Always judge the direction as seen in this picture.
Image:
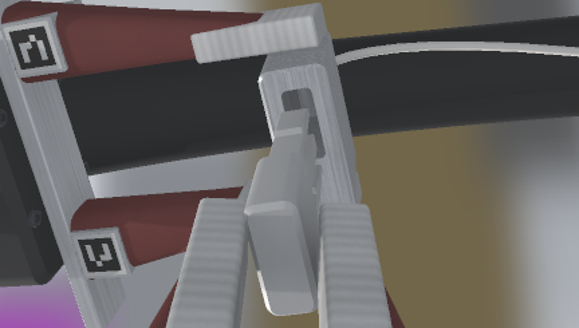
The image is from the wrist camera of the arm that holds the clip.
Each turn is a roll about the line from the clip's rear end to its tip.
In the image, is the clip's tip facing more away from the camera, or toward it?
Away

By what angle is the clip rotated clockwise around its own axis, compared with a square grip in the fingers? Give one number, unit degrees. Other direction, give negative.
-14
